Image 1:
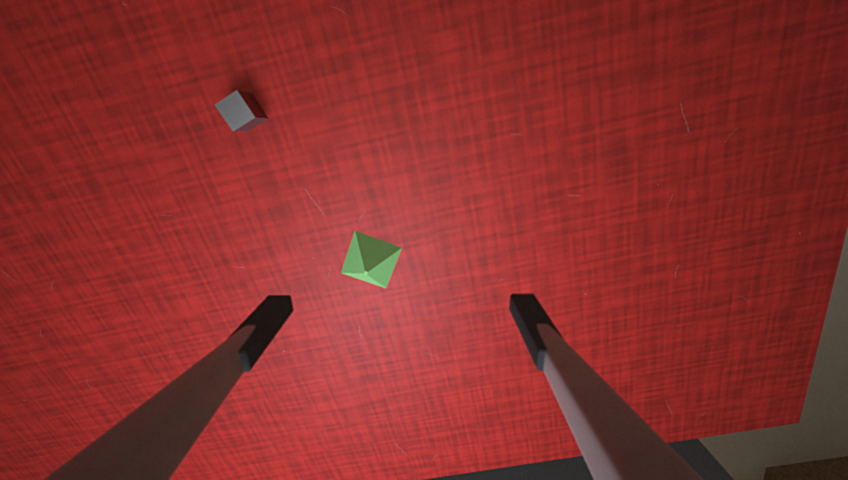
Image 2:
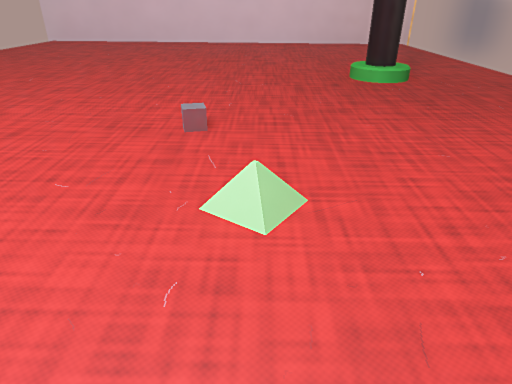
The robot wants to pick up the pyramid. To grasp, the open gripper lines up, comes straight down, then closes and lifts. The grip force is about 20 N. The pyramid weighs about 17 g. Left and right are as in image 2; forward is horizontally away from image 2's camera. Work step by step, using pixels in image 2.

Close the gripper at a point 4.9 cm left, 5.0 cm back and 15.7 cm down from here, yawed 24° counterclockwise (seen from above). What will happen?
Open fingertips: [177, 225] and [331, 211]
Their height above the table: -0.2 cm
Way in: a finger hits the table at [349, 209].
Answer: A finger hits the table on the way in.
